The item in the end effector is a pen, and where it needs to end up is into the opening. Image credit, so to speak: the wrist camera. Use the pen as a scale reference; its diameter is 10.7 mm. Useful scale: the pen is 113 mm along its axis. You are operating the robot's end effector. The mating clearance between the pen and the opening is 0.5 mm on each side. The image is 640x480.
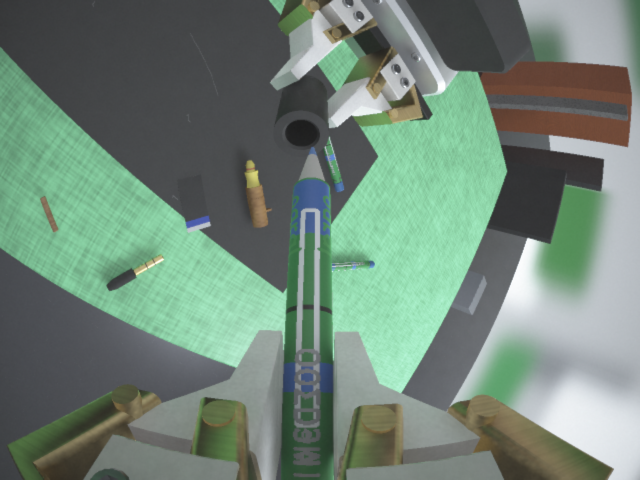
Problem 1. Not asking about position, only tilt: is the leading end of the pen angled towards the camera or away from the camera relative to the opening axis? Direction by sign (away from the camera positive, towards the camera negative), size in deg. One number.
-6
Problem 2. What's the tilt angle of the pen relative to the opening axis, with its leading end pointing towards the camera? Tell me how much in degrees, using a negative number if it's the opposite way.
+6
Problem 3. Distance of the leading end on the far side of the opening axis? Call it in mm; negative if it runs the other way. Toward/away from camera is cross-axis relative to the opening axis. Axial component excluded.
-2.0
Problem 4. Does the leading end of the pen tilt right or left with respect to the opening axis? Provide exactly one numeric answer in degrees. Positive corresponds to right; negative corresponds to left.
0
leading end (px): (312, 148)
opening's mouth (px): (301, 134)
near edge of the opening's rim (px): (301, 121)
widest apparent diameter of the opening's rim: 33 px
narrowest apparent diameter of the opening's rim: 27 px
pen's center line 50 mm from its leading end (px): (309, 291)
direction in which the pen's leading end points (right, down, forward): [0.00, -0.85, 0.53]
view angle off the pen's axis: 41°
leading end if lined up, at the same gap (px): (299, 152)
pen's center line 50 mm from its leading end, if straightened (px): (309, 282)
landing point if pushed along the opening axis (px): (313, 130)
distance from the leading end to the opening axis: 4.7 mm
